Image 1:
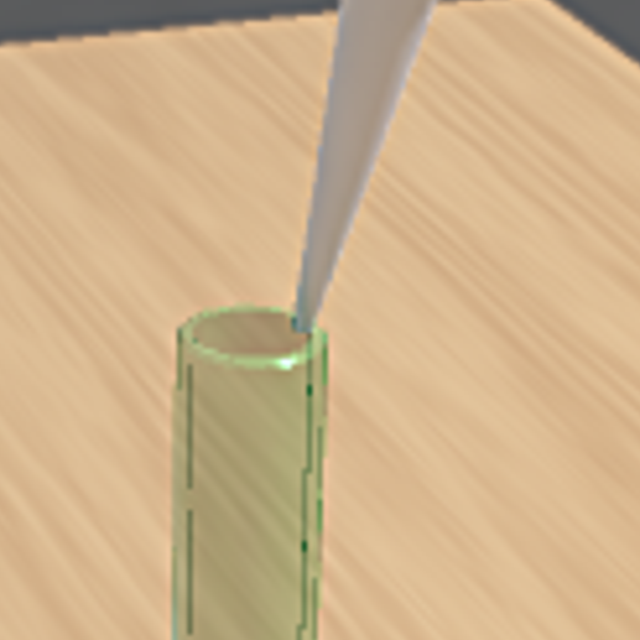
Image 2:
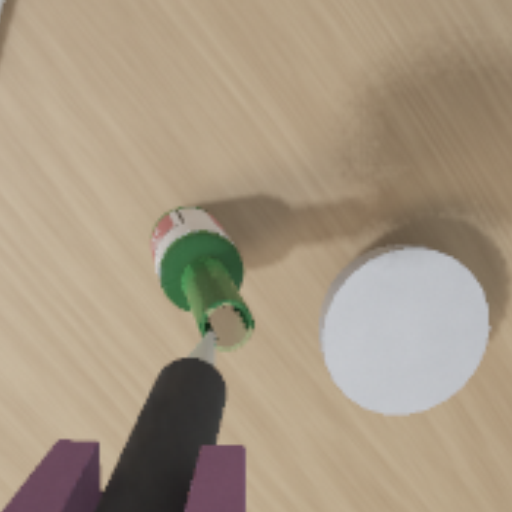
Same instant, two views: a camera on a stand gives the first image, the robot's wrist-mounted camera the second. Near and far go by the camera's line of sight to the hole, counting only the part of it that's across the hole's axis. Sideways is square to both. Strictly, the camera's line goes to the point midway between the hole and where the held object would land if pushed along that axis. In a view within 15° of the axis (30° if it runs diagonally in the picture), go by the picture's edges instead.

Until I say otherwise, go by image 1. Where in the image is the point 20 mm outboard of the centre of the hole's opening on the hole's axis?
(258, 101)
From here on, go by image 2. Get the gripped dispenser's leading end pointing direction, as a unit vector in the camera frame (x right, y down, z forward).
[0.02, -0.37, 0.93]
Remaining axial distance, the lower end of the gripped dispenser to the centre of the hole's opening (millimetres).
0.4 mm
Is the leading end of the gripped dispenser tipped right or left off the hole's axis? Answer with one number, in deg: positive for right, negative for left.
10
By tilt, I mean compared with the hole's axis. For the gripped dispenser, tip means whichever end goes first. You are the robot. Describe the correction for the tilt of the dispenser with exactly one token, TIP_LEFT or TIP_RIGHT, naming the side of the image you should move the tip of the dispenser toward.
TIP_LEFT
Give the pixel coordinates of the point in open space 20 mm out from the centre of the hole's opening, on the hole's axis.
(241, 356)
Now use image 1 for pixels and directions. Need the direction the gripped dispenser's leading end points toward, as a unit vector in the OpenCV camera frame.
[-0.24, 0.81, 0.53]
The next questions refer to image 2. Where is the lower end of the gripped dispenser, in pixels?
(210, 334)
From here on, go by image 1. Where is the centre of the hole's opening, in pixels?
(252, 333)
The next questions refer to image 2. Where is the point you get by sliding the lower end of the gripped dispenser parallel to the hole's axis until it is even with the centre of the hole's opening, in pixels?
(210, 333)
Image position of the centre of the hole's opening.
(227, 326)
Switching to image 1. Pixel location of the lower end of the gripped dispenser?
(302, 328)
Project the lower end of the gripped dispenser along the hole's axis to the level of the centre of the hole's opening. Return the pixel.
(302, 331)
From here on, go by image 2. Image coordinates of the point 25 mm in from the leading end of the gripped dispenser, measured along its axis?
(199, 367)
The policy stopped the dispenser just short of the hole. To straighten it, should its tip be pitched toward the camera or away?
Its tip should be pitched toward the camera.
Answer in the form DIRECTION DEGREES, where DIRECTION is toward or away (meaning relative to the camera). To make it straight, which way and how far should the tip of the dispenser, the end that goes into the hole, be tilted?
toward 8
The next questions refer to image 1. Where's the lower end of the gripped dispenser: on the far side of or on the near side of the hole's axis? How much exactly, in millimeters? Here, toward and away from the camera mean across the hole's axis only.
0.6 mm to the far side
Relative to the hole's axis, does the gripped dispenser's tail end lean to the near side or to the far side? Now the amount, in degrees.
7° to the near side
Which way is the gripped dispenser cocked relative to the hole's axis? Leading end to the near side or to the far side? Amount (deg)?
7° to the far side
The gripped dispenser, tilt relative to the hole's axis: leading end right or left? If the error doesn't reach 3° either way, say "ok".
left
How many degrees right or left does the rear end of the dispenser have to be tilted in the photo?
11° left.
